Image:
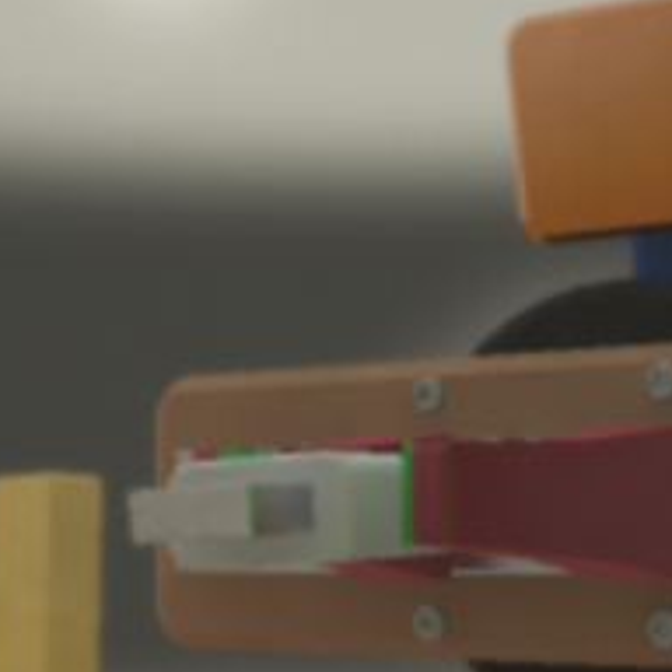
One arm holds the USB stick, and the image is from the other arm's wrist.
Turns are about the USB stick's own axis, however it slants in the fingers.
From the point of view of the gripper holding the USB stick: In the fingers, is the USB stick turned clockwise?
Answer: Yes
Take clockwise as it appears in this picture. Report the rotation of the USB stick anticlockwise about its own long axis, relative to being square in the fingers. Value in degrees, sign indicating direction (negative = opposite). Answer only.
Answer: 3
